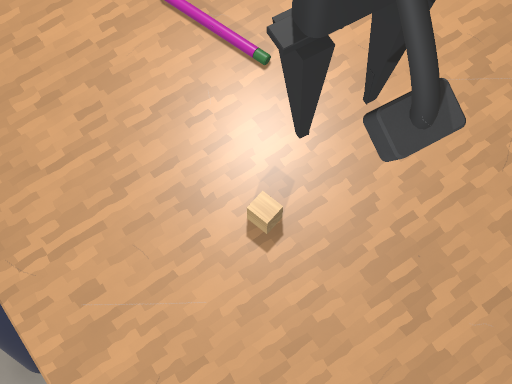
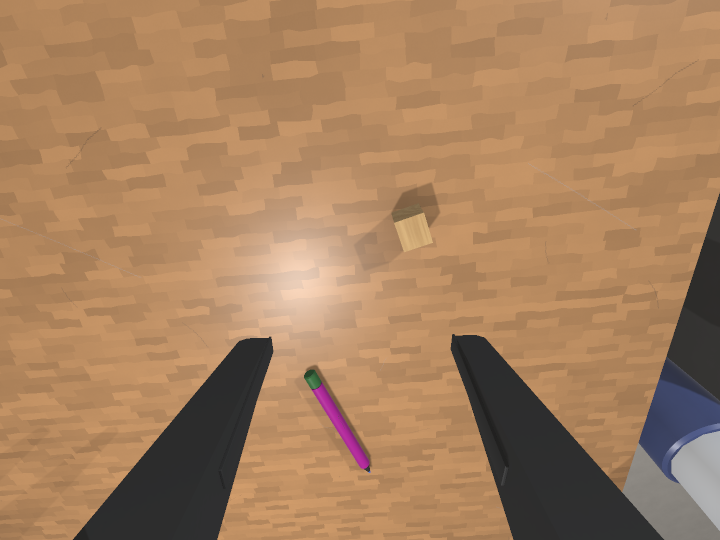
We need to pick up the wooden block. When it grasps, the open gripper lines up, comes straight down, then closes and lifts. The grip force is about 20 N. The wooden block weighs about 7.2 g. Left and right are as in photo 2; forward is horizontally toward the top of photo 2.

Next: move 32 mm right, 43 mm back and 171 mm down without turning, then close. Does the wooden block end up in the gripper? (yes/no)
no

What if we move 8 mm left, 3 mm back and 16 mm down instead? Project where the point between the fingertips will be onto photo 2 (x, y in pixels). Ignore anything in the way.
(333, 316)

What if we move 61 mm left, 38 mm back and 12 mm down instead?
(174, 417)

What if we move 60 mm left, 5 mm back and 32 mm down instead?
(183, 297)

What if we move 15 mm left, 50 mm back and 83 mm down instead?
(331, 324)

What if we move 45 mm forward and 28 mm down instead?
(361, 143)

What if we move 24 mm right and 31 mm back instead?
(443, 429)

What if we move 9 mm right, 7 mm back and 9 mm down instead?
(392, 344)

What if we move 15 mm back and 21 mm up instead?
(362, 460)
